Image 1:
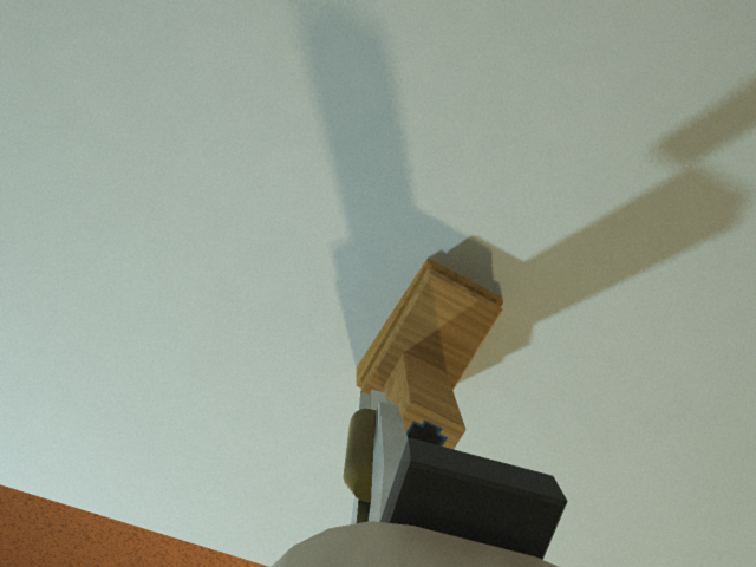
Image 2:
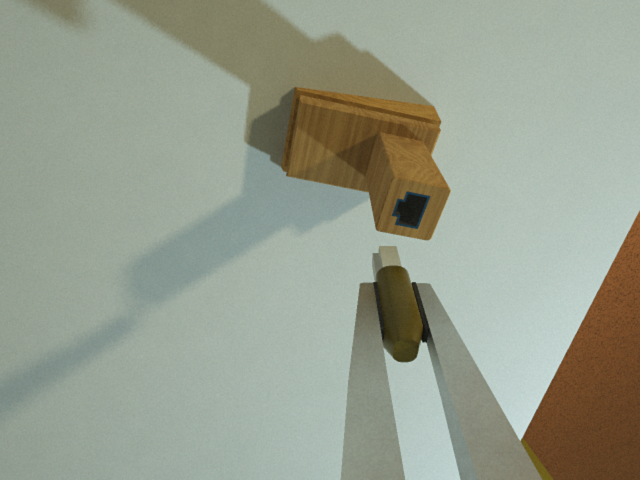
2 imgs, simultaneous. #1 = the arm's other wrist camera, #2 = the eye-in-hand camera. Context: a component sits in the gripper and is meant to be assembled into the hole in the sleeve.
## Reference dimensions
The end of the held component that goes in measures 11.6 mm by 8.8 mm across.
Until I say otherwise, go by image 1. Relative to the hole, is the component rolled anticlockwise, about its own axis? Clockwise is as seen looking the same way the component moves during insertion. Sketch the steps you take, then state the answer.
Across its tip, its midline runs from (357, 400) to (390, 409)
Matched to the hole, that would run from (359, 397) to (388, 412)
So it's rolled about 12° anticlockwise
=> Yes
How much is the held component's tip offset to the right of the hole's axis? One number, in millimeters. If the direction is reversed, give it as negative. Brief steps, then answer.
Tip at (373, 404), hole at (424, 439)
Gap along the axis ≈ 0.2 mm
Pushed straight in, it lands at (373, 404)
Its miss has a component of 47.4 px to the left
Scale that way ≈ 2.88 px/mm
Offset = 47.4 / 2.88 = 16.5 mm
=> -16.5
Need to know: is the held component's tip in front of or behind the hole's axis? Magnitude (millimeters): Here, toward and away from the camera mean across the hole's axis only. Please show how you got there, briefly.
Image 1: tip at (373, 404), hole at (424, 439)
Image 2: tip at (386, 258), hole at (412, 210)
Let g be the gap along the axis, d the offset away from image 1's camera, and s the offset to the right in image 1
s ≈ -16.4 mm
In image 1 it looks -13.7 mm out along the axis: 0.5 g + 0.86 d + 0.08 s = -13.7
In image 2 it looks -15.2 mm across the axis (right is positive): 1.0 d + 0.03 s = -15.2
Solving: g = 0.5 mm, d = -14.7 mm
=> 14.7 mm in front
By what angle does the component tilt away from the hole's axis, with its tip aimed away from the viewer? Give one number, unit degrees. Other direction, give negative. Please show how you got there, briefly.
If it were straight, the component would be seen about 26° from end-on
It's seen about 26° from end-on
Its rear end leans 26 - 26 = 0°
=> 0
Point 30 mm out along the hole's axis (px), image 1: (433, 492)
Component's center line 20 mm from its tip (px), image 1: (373, 434)
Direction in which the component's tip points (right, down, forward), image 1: [0.00, -0.22, 0.98]
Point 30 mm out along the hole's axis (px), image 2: (429, 258)
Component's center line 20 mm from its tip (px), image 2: (393, 291)
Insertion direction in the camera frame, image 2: [0.01, -0.53, 0.85]
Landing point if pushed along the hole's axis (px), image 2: (386, 257)
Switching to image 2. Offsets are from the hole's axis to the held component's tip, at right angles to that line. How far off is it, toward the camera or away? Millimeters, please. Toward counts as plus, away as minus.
-17.2 mm
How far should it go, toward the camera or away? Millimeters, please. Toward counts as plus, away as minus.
+17.2 mm
